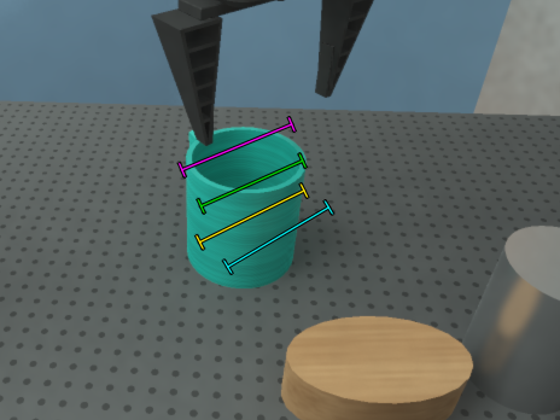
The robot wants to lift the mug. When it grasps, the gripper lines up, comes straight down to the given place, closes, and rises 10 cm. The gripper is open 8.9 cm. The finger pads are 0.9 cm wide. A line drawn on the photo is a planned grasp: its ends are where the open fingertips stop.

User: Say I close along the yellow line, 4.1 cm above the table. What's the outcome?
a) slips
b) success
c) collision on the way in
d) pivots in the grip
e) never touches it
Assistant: b
